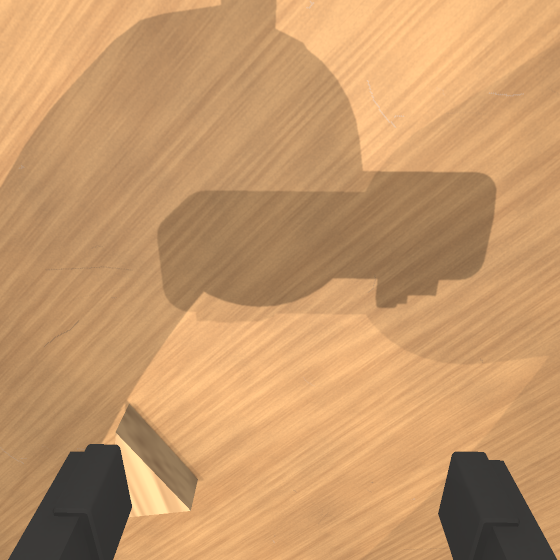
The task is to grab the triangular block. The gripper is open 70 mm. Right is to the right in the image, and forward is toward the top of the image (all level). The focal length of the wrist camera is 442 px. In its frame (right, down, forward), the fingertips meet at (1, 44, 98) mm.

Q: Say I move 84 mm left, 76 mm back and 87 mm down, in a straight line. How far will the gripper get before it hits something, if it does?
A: About 118 mm

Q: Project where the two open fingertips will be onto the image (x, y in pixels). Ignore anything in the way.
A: (36, 435) and (183, 437)

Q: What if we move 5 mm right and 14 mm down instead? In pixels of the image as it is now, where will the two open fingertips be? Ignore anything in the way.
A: (167, 430) and (448, 435)

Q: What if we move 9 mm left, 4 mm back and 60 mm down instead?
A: (161, 342) and (361, 345)
